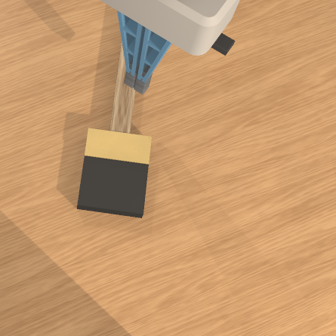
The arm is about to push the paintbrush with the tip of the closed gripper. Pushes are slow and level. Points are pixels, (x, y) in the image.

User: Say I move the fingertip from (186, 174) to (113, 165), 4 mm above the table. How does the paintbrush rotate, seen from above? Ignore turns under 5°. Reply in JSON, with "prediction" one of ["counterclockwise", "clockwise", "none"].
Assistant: {"prediction": "clockwise"}
